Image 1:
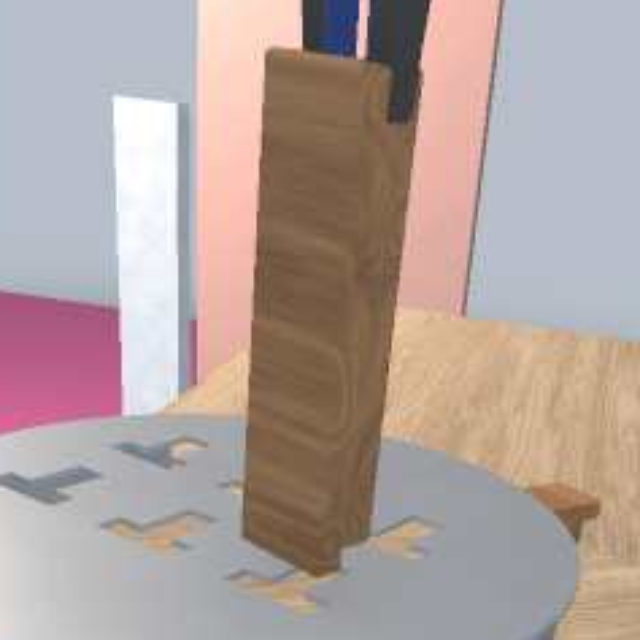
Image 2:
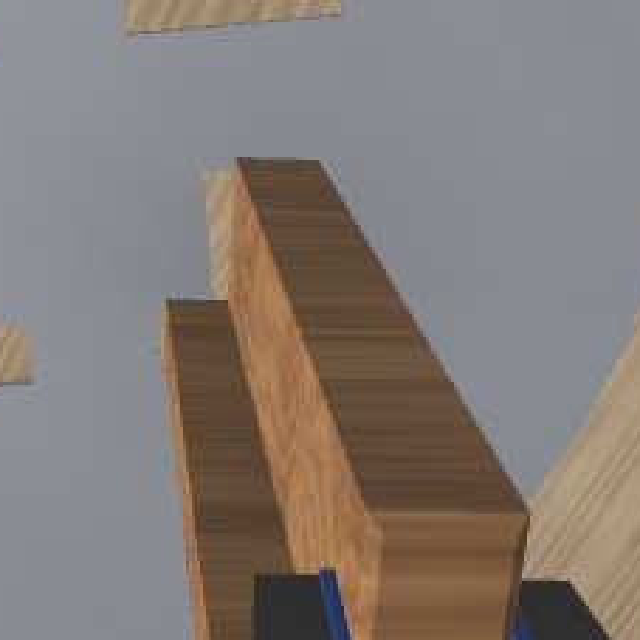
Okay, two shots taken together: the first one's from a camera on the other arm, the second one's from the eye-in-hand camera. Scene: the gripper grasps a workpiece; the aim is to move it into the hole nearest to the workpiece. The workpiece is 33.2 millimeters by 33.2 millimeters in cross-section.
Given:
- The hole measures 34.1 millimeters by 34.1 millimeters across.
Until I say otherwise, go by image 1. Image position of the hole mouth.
[300, 579]

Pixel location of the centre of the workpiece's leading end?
[316, 547]

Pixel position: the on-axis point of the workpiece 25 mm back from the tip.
[323, 470]

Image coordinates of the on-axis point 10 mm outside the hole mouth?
[301, 550]

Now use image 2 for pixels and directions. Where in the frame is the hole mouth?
[252, 269]

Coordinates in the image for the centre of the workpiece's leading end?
[269, 260]

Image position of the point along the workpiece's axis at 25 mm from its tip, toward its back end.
[286, 307]

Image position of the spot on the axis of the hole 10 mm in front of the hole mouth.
[256, 286]

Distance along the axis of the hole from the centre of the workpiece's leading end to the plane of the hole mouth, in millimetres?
10 mm

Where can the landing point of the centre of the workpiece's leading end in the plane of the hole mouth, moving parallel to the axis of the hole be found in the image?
[265, 242]

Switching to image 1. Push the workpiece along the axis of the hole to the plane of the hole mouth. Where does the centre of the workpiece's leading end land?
[314, 578]

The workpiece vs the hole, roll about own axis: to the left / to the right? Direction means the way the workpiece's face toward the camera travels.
left

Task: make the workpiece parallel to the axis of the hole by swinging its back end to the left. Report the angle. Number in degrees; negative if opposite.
1

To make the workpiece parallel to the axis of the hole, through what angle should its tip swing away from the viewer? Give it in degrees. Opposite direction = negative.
-1

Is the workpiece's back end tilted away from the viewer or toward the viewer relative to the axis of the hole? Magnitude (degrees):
toward, 1°

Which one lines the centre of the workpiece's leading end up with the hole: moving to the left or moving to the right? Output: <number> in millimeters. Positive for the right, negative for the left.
-5

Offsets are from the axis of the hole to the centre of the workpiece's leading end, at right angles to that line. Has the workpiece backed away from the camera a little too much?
Yes

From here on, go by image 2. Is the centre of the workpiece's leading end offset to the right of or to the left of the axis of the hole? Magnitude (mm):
right, 3 mm

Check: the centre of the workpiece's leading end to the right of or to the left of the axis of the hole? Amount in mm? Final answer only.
right, 3 mm
